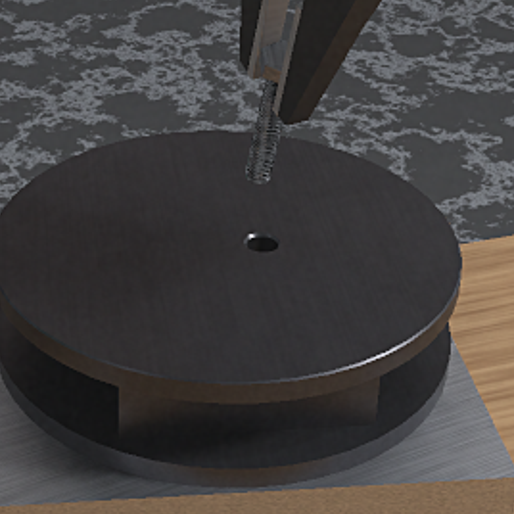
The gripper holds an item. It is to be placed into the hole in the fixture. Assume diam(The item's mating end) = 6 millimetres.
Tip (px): [257, 175]
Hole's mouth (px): [262, 242]
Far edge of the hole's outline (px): [262, 234]
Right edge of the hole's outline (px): [277, 243]
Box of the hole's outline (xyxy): [246, 234, 277, 250]
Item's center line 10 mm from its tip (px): [264, 144]
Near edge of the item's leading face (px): [256, 184]
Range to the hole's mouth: 32.7 cm
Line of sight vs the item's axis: 45 degrees
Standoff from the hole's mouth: 18.6 mm
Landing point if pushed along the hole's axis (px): [254, 244]

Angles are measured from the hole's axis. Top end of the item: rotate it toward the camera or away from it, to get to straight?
Away

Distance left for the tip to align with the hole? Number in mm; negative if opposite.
-1.8

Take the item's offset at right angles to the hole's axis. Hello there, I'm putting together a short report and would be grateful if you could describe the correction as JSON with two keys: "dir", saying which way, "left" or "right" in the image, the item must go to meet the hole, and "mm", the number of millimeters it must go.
{"dir": "right", "mm": 1.8}

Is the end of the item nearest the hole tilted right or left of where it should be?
left

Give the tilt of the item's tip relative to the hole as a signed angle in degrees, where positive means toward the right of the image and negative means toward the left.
-7°
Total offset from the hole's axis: 2.1 mm
